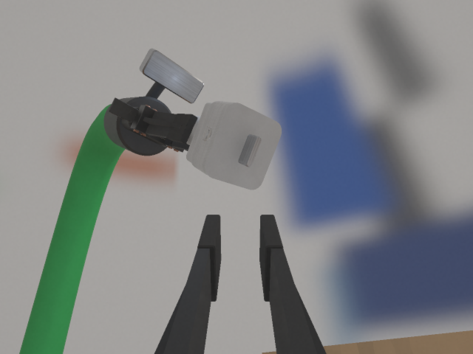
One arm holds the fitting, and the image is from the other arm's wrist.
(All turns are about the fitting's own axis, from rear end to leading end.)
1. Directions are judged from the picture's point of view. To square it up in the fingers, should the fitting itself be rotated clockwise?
yes
